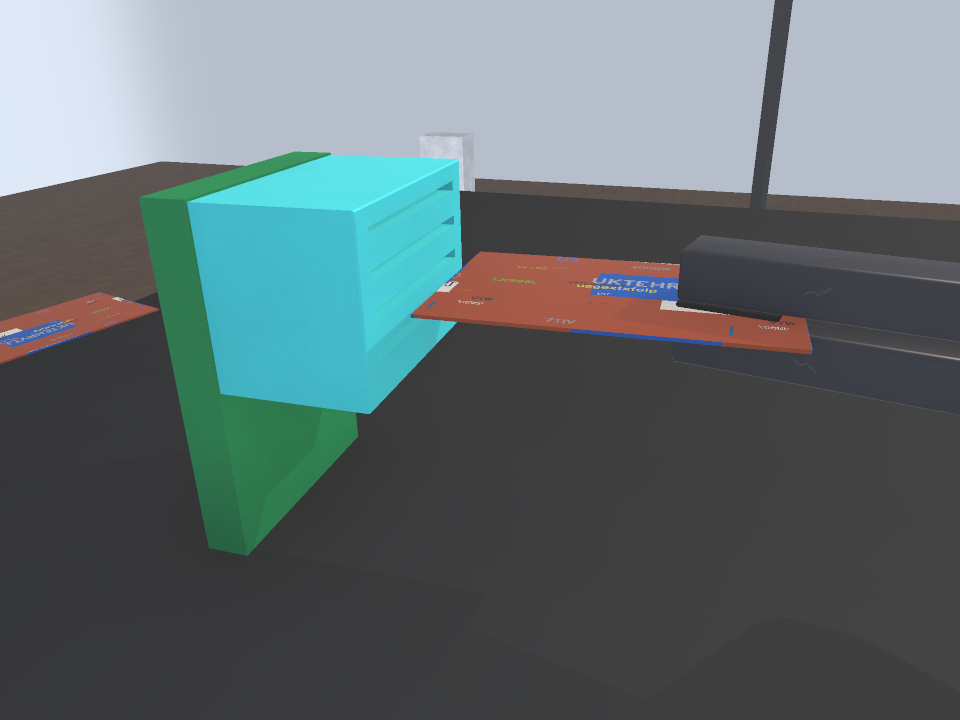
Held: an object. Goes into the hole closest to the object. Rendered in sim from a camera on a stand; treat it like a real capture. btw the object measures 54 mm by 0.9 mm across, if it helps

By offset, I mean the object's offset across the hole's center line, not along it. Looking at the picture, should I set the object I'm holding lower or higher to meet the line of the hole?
lower
